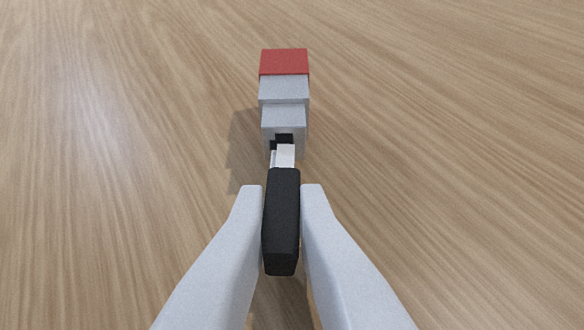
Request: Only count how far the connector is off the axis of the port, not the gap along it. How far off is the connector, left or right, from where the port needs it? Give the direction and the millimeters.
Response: 0.8 mm right

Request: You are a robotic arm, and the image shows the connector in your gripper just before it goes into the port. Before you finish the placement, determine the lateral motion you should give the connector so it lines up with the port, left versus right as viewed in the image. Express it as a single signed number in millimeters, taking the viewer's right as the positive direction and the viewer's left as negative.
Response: -0.8 mm

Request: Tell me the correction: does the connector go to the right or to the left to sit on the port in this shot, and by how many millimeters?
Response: To the left, 0.8 millimeters

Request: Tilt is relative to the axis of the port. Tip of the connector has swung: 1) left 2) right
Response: 2

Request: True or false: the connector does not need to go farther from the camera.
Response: True

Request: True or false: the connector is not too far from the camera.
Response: False
